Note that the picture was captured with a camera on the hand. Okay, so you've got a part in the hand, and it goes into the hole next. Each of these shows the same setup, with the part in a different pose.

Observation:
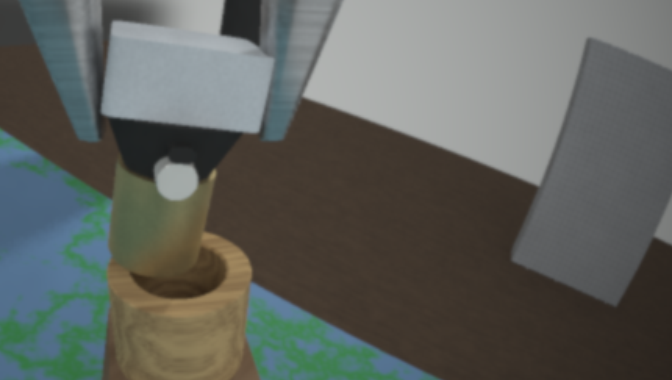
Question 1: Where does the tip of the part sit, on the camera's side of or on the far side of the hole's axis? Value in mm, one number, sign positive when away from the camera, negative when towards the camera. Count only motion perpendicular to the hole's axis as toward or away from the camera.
4.8
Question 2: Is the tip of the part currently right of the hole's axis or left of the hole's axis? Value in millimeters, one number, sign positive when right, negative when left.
-7.4
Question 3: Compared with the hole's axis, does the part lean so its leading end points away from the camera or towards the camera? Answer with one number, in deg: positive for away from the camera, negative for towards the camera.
-1.3
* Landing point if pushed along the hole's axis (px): [152, 257]

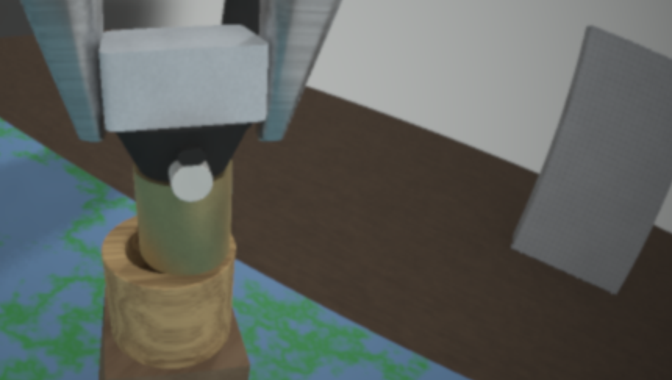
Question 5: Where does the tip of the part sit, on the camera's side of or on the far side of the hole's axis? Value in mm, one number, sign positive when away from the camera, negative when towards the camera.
-5.3
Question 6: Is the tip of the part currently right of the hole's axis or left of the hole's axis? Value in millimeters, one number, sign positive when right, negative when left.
4.9
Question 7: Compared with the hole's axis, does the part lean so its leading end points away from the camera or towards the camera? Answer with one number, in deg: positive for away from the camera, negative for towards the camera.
0.0
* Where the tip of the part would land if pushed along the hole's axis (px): [185, 255]

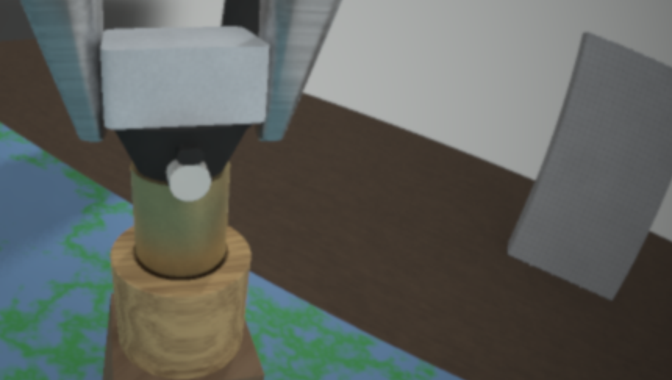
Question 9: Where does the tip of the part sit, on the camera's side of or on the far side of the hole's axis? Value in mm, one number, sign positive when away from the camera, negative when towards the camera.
0.1
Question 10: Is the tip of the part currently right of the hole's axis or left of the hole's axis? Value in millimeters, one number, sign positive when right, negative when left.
0.0
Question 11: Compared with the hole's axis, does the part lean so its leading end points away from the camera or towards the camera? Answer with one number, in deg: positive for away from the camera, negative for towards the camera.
0.0
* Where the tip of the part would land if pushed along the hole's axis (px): [180, 250]

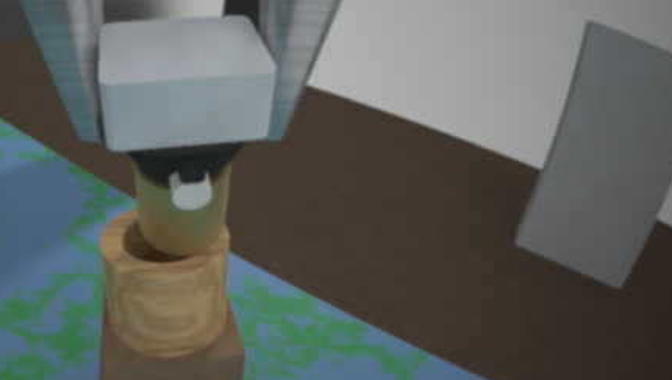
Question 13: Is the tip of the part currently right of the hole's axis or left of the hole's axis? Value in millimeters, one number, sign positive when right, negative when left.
5.8
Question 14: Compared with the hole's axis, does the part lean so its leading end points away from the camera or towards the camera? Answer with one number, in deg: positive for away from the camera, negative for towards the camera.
17.2
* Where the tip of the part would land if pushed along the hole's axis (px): [182, 235]

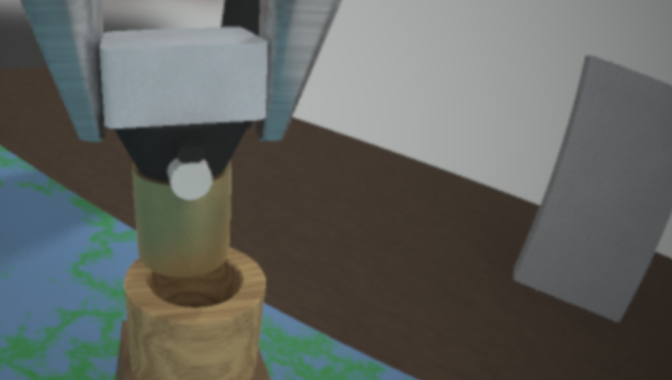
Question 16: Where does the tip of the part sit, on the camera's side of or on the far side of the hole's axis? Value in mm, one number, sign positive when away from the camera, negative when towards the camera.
3.6
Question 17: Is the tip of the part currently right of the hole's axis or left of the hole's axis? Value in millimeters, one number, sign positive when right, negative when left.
-3.4
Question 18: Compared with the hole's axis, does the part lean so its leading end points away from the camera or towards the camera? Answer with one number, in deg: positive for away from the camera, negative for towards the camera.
2.0
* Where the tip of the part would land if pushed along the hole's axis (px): [183, 270]

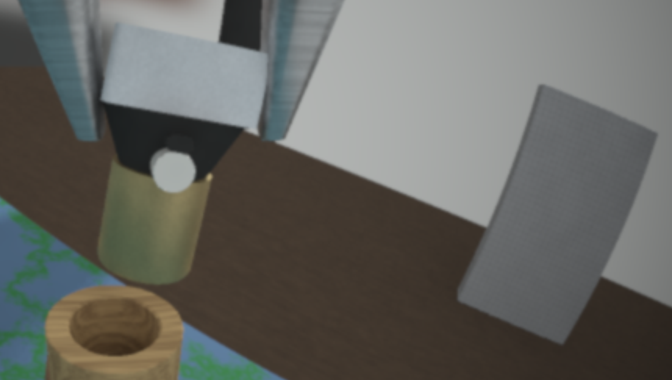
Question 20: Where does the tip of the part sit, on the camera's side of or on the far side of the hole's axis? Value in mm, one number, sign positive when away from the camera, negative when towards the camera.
2.7
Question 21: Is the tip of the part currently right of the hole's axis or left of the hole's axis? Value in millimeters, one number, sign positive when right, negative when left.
7.8
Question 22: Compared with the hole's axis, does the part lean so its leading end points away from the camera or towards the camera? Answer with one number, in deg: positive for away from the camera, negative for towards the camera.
-6.6
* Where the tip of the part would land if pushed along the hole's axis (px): [140, 319]

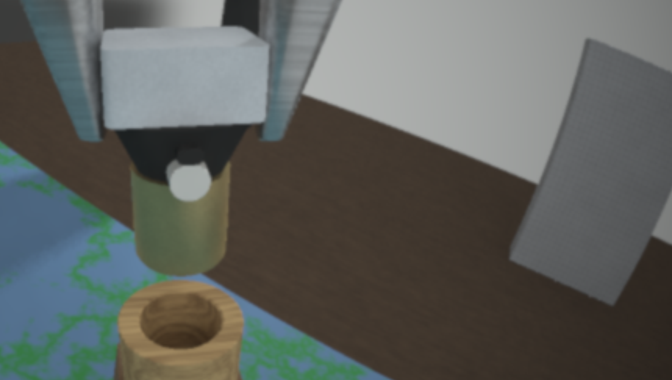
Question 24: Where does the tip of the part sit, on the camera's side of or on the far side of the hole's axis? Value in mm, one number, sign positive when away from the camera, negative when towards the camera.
0.0
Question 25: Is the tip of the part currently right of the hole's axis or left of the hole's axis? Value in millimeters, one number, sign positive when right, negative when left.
0.0
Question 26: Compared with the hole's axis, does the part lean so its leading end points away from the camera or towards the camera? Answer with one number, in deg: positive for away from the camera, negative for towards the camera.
0.0
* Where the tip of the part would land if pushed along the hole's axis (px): [180, 318]

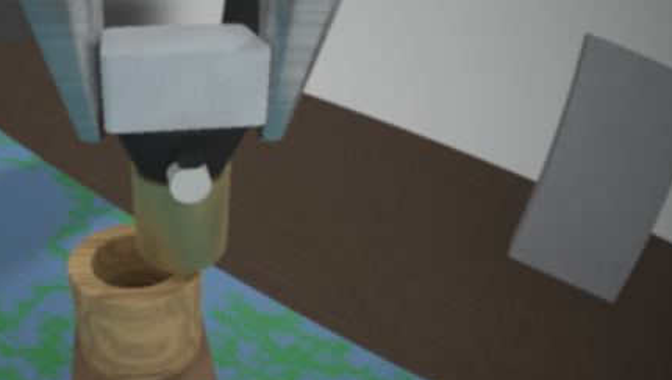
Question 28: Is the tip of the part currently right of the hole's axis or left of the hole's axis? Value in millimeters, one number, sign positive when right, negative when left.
13.8
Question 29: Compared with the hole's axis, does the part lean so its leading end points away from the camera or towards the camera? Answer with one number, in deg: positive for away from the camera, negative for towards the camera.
3.2
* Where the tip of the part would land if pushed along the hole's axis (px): [181, 258]
